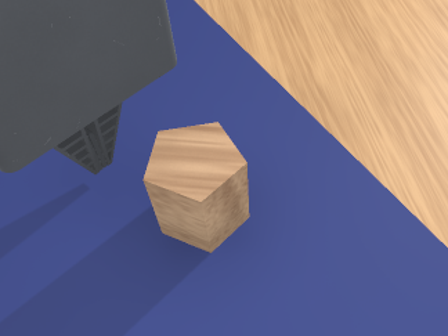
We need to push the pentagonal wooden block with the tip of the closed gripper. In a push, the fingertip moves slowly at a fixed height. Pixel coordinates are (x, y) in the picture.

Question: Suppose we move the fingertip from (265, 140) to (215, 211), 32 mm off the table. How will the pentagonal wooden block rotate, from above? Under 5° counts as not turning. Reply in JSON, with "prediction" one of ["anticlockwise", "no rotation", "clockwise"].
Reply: {"prediction": "clockwise"}
